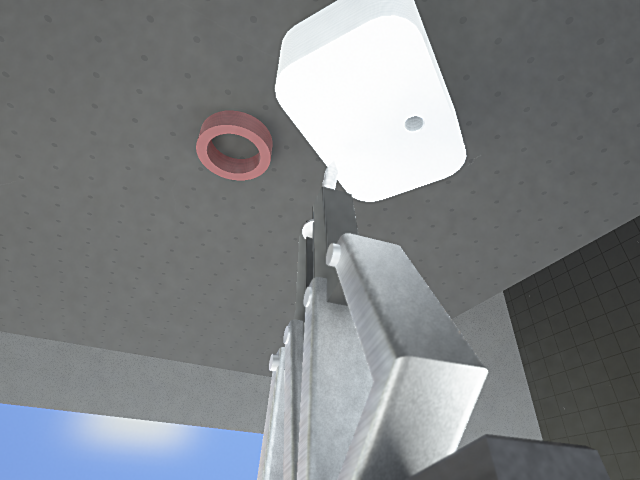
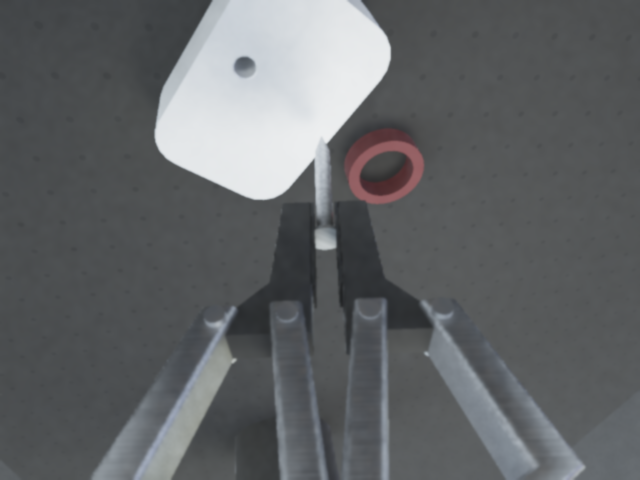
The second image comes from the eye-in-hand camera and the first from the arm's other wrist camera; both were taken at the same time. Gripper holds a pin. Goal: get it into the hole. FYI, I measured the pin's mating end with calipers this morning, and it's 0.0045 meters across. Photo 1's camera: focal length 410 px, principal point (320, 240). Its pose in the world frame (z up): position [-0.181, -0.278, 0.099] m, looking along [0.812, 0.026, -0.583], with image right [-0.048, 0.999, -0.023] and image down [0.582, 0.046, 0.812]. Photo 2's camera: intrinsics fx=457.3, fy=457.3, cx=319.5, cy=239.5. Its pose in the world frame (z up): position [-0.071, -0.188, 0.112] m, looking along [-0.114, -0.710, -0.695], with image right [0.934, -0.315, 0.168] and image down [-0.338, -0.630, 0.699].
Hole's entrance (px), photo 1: (414, 124)
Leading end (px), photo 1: (333, 161)
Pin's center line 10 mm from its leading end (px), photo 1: (330, 176)
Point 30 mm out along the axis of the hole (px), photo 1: (425, 188)
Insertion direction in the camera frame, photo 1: [0.02, -0.81, 0.58]
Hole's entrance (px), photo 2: (245, 68)
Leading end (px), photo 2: (321, 136)
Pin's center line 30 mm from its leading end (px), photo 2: (324, 211)
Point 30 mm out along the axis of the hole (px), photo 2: (251, 122)
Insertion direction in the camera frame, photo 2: [-0.17, -0.70, 0.70]
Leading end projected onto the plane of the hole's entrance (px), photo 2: (318, 126)
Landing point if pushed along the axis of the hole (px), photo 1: (333, 149)
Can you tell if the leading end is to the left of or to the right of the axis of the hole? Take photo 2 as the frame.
Right
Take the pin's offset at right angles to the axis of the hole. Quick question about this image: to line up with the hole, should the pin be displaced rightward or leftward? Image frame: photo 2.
It should be displaced leftward.
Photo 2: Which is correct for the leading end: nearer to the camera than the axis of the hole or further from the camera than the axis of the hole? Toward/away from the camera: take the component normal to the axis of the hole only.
Further
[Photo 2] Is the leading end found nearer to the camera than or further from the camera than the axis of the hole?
Further
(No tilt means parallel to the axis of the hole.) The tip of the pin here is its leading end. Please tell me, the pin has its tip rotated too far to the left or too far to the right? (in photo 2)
Too far to the right.
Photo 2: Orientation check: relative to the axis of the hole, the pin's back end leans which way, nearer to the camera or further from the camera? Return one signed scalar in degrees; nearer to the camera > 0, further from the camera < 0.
-8.8
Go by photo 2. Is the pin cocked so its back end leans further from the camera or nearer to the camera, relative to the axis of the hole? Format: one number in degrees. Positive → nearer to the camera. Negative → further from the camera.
-8.8
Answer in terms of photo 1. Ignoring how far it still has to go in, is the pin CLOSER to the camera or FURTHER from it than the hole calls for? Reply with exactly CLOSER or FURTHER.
FURTHER
